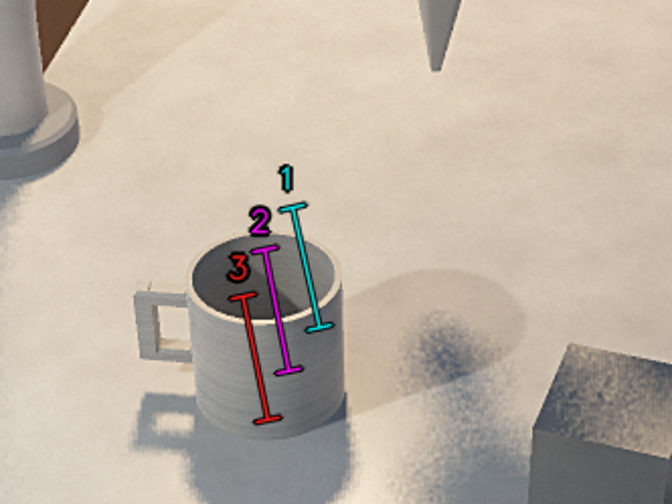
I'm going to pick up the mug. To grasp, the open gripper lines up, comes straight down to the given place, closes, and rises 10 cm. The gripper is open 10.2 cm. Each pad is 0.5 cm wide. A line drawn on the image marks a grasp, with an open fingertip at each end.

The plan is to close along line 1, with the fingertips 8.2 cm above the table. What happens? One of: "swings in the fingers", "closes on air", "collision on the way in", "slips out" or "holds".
closes on air
